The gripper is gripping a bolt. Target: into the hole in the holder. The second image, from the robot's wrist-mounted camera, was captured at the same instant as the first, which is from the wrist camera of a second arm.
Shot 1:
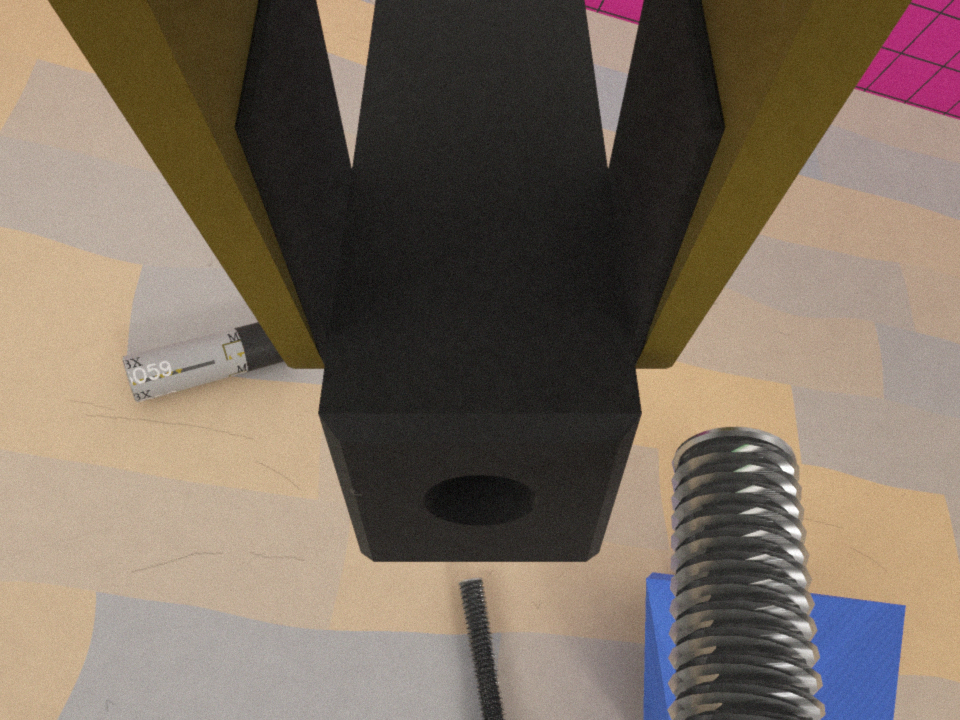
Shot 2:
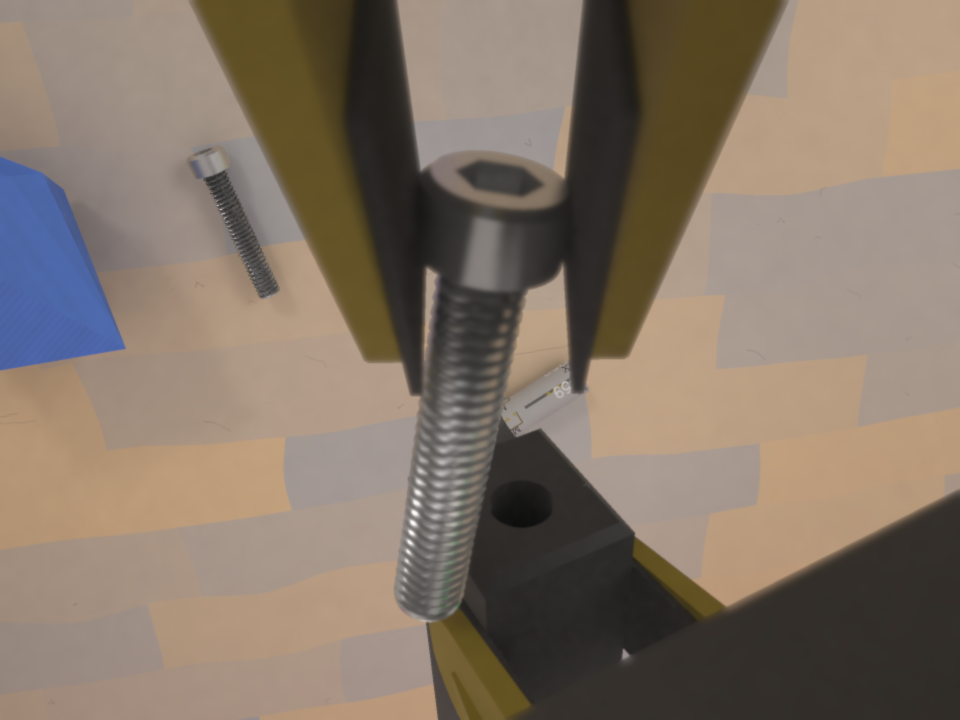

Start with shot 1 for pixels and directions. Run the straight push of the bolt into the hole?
No. Swing the bolt's tail end 9 degrees right and 7 degrees away from the camera, pivoting on its leading end. Move the bolt 17.7 mm left and 5.2 mm away from the camera. Then slide it straight in.
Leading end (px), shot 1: (733, 459)
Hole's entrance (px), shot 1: (480, 501)
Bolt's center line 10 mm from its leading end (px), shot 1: (740, 602)
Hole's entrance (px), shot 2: (521, 503)
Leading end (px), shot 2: (427, 594)
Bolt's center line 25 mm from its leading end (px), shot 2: (456, 427)
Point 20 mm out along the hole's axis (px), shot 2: (519, 378)
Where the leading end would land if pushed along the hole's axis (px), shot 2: (428, 599)
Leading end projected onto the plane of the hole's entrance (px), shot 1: (731, 448)
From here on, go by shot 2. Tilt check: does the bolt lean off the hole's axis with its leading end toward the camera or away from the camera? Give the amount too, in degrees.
1 degree away
